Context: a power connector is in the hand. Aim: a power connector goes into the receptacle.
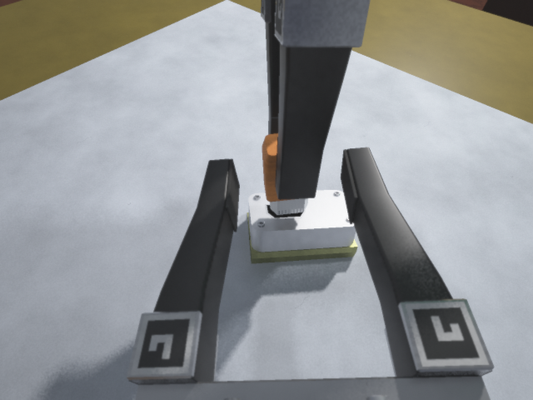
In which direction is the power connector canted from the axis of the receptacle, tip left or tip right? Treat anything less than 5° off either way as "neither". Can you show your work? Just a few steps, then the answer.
Tip at [288, 205]
10 mm back along its center line: [289, 194]
If it were straight, that would be at [290, 190]
The difference has a component of 0.6 px left
At about 1.84 px/mm, that's 0.6 / 1.84 = 0.3 mm
Its back end leans asin(0.3 / 10) = 2° that way, so its tip points right
Final answer: neither
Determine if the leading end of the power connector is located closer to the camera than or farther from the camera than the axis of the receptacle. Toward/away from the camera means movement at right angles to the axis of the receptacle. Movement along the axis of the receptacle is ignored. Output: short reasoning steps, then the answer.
Tip at [288, 205], receptacle at [285, 210]
Gap along the axis ≈ 8.9 mm
Pushed straight in, it lands at [287, 217]
Its miss has a component of 6.6 px closer to the camera
Scale that way ≈ 1.06 px/mm
Offset = 6.6 / 1.06 = 6.2 mm
Final answer: Closer
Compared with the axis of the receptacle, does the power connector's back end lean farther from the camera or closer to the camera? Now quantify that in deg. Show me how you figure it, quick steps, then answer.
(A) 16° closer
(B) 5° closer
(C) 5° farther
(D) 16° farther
If it were straight, the power connector would be seen about 53° from end-on
It's seen about 37° from end-on
Its back end leans 53 - 37 = 16° closer to the camera, so its tip points farther from the camera
Final answer: A
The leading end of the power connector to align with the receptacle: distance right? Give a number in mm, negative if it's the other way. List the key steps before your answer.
Tip at [288, 205], receptacle at [285, 210]
Gap along the axis ≈ 8.9 mm
Pushed straight in, it lands at [287, 217]
Its miss has a component of 2.5 px right
Scale that way ≈ 1.7 px/mm
Offset = 2.5 / 1.7 = 1.5 mm
Final answer: -1.5
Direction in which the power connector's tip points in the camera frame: [0.03, 0.62, 0.79]
